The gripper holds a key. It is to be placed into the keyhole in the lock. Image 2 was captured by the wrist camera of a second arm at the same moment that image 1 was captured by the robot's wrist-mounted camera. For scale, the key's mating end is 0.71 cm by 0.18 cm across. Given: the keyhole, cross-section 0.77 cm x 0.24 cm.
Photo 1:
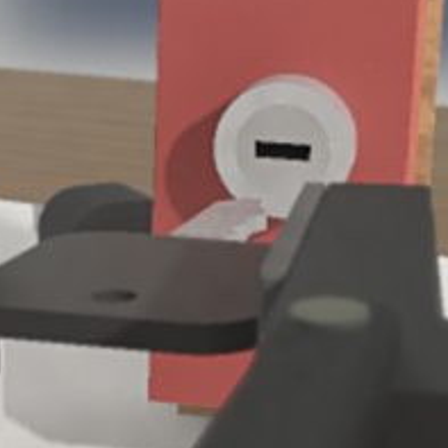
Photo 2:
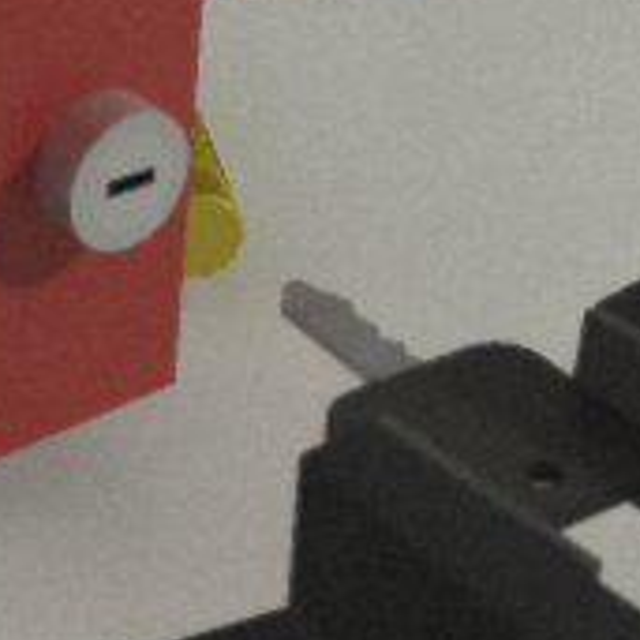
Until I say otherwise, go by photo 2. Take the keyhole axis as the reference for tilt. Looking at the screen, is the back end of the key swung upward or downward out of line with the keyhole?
downward

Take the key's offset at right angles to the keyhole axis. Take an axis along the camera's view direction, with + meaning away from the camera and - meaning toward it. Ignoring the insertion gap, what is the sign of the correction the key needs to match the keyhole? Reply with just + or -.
-

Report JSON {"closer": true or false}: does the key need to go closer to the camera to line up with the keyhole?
{"closer": true}

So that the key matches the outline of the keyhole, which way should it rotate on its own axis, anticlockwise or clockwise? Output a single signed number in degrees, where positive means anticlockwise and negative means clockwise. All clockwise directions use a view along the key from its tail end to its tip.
-2.5

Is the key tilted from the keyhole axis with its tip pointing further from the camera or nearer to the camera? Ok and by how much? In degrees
Further, 6.2 degrees
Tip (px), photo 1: x=253, y=206
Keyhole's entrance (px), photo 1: x=282, y=151
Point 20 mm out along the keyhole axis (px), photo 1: x=260, y=184
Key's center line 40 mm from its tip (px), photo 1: x=131, y=298
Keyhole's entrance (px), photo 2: x=130, y=182
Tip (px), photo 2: x=291, y=287
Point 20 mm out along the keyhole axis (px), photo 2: x=235, y=251
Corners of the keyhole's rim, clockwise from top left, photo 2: x=106, y=182, x=155, y=165, x=154, y=182, x=105, y=199
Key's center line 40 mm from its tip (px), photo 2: x=515, y=463
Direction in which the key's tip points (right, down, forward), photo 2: [-0.53, -0.53, 0.67]
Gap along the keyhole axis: 29.3 mm
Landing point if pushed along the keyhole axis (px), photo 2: x=134, y=184
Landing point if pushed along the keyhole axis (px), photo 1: x=287, y=154

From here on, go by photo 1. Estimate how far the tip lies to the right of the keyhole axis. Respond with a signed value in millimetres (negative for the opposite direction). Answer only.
0.6
